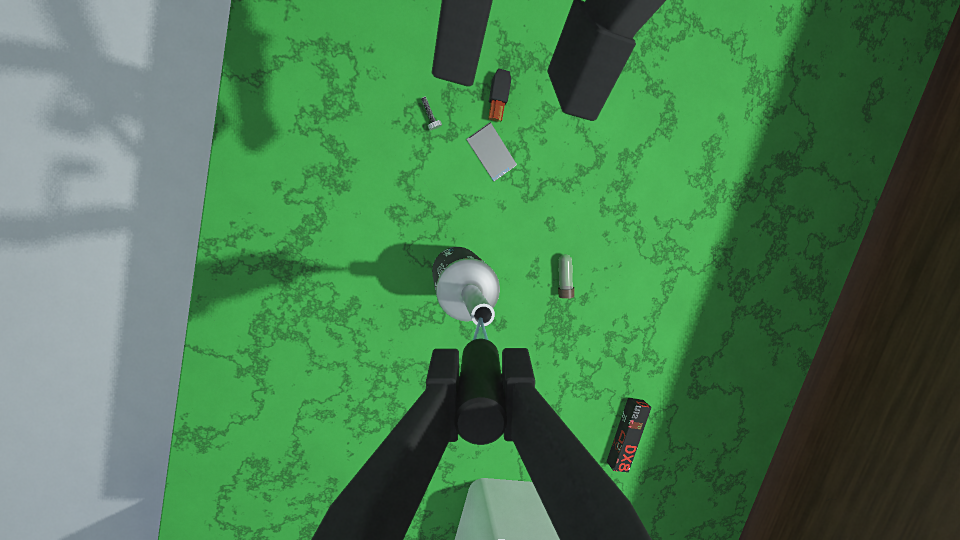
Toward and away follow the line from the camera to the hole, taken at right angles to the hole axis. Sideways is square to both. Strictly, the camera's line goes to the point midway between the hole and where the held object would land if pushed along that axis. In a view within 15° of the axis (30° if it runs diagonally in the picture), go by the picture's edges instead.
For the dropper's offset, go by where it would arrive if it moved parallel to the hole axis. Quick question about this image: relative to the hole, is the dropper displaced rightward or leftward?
It's displaced leftward.
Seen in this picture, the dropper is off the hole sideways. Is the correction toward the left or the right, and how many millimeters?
Toward the right, 2 mm
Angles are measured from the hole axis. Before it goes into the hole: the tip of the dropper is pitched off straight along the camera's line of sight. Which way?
Away from the lens
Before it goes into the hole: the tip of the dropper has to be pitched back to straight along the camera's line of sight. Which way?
Toward the lens
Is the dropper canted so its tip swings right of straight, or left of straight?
Right
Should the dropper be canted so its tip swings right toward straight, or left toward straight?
Left
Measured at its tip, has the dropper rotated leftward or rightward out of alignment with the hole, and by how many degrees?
Rightward, 9°
